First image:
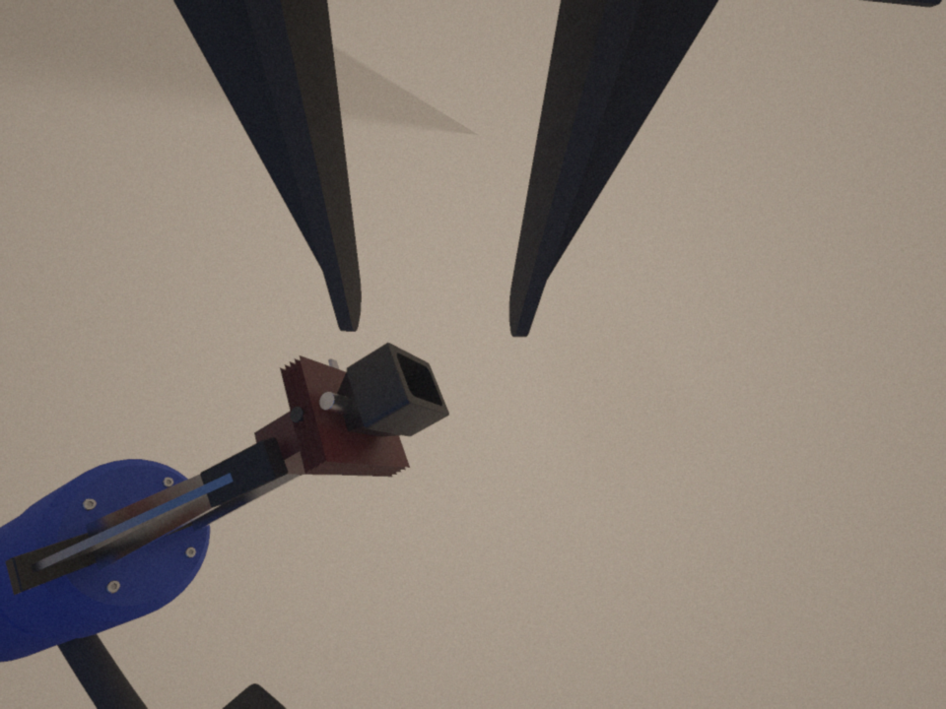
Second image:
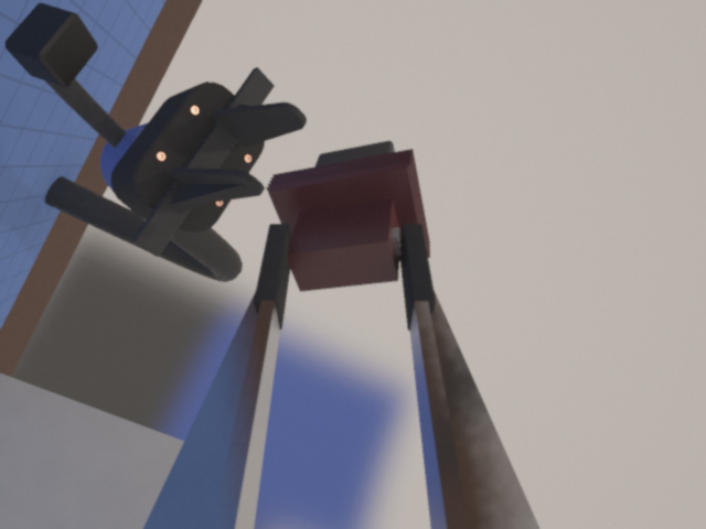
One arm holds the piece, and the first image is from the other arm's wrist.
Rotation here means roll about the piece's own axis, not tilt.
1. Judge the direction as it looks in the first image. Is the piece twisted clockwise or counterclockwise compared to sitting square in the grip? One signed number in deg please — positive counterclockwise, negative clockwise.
-15
